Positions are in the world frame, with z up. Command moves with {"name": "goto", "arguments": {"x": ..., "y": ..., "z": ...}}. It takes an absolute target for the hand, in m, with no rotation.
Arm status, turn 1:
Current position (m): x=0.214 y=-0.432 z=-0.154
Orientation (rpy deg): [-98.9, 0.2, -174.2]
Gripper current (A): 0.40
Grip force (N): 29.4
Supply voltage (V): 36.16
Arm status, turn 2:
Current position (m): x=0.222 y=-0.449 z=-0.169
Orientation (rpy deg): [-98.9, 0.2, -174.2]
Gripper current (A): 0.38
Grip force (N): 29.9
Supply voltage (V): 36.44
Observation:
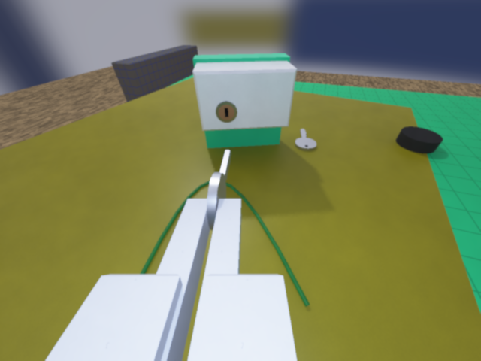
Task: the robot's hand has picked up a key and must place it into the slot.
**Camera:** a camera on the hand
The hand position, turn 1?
x=0.214 y=-0.432 z=-0.154
